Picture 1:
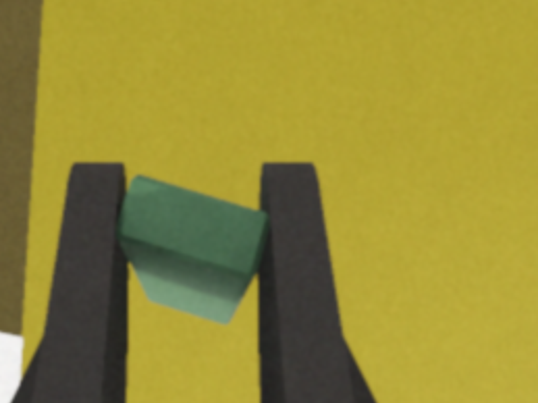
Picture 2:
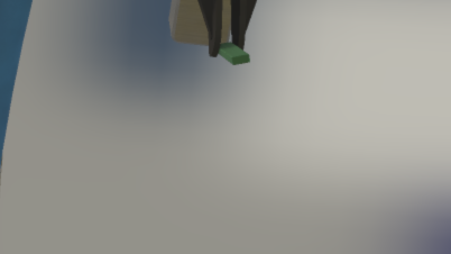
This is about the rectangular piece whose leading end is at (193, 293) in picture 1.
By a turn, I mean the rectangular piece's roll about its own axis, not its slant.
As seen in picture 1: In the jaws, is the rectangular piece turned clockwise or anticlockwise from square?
clockwise
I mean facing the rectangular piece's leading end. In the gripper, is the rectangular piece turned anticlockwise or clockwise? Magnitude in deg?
17° anticlockwise
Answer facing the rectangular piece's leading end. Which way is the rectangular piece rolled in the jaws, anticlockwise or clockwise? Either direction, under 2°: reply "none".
anticlockwise
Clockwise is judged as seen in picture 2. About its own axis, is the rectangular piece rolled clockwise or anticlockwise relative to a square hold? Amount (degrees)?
17° anticlockwise
